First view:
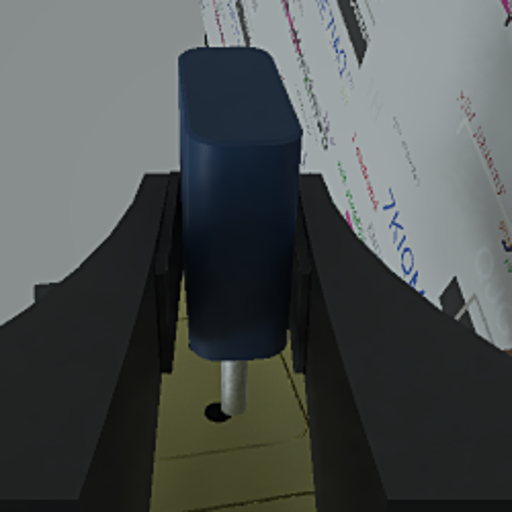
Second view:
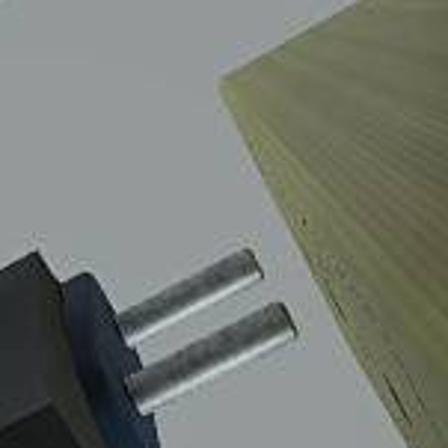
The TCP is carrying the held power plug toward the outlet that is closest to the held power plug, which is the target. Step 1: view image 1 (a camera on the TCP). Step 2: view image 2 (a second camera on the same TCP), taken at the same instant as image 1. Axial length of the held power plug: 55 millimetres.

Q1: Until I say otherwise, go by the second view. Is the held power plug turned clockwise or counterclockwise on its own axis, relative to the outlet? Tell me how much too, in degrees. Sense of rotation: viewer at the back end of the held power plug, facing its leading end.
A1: Clockwise, 5°
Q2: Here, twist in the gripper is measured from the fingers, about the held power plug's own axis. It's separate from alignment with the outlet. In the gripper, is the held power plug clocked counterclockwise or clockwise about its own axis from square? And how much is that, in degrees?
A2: Counterclockwise, 6°
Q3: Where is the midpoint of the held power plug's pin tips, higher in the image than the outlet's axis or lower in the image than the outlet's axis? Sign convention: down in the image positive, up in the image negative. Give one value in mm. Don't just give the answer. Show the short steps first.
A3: Leading end at [273, 287], outlet at [320, 278]
Gap along the axis ≈ 4.9 mm
Pushed straight in, it lands at [315, 266]
Its miss has a component of 13.1 px up in the image
Scale that way ≈ 9.25 px/mm
Offset = 13.1 / 9.25 = 1.4 mm
=> -1.4
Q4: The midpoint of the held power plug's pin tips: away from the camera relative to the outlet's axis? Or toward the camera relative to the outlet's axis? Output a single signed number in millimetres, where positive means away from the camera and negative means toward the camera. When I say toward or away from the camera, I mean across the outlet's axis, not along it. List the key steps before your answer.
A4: The second view: leading end at [273, 287], outlet at [320, 278]
The first view: leading end at [228, 370], outlet at [209, 376]
Let g be the gap along the axis, d the offset away from the second view's camera, and s the offset downward in the second view
s ≈ -1.4 mm
In the second view it looks 4.8 mm out along the axis: 1.0 g + 0.02 d = 4.8
In the first view it looks 1.1 mm out along the axis: 0.75 g + 0.6 d - 0.29 s = 1.1
Solving: g = 4.9 mm, d = -5.0 mm
=> -5.0
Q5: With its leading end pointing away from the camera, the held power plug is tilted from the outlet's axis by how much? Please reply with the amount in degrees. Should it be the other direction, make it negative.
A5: 2
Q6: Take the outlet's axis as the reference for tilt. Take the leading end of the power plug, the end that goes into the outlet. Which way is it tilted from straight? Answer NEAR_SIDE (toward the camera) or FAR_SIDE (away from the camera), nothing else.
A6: FAR_SIDE
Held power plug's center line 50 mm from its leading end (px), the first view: [233, 118]
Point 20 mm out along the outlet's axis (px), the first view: [208, 290]
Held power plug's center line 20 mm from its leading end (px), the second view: [108, 372]
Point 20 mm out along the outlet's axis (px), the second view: [159, 360]
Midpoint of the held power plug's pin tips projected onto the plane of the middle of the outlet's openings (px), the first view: [228, 390]
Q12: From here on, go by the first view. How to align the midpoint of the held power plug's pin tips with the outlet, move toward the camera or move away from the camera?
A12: Away
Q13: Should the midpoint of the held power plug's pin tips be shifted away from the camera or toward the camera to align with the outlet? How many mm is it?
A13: Away, 3.8 mm
